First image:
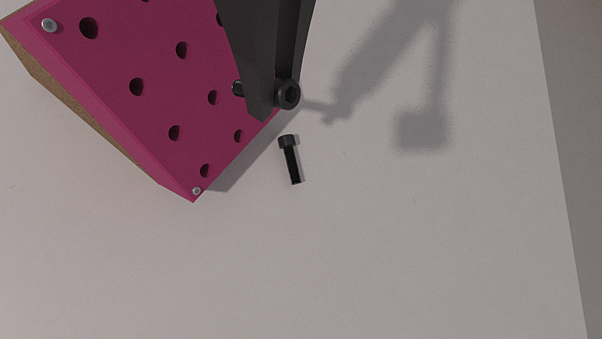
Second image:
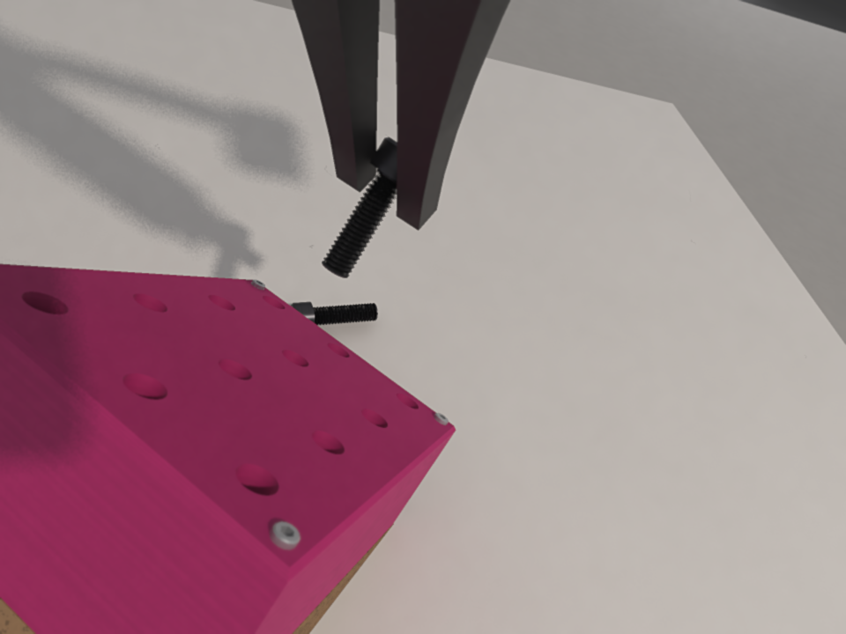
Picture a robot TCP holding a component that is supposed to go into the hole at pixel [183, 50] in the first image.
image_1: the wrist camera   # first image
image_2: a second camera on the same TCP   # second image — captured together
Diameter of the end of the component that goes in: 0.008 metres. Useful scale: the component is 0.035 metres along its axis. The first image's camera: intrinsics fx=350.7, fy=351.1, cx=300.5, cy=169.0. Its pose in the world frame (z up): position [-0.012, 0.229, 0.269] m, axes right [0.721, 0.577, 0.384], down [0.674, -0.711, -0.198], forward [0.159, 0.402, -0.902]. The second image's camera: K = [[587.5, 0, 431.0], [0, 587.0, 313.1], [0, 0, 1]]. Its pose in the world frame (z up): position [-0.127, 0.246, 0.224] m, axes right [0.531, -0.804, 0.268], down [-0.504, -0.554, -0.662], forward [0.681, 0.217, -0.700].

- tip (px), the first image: (238, 87)
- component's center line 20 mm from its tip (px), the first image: (266, 91)
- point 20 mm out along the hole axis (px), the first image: (207, 51)
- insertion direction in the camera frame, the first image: [-0.73, -0.24, 0.64]
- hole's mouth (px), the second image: (235, 369)
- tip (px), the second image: (334, 270)
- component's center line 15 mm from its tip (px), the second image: (364, 220)
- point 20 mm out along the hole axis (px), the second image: (276, 298)
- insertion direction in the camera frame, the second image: [-0.53, 0.83, 0.17]
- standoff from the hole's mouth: 29.1 mm
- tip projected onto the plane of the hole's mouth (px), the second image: (279, 363)
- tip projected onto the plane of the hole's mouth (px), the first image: (202, 83)
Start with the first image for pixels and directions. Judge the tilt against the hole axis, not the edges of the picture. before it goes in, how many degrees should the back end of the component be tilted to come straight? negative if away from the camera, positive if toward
-2°
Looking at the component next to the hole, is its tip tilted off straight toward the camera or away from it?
Its tip is tilted off away from the camera.
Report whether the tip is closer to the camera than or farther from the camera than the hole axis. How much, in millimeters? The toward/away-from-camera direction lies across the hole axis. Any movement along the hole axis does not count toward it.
10.9 mm farther
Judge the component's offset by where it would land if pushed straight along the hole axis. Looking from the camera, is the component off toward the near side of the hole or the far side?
Far side
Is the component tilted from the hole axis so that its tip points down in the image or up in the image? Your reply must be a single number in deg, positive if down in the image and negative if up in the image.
1
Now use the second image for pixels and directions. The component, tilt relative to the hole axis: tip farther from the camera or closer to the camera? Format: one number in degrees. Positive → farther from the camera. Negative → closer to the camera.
2
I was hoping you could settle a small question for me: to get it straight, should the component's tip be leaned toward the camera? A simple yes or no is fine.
Yes
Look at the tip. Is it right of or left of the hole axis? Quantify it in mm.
8.4 mm right
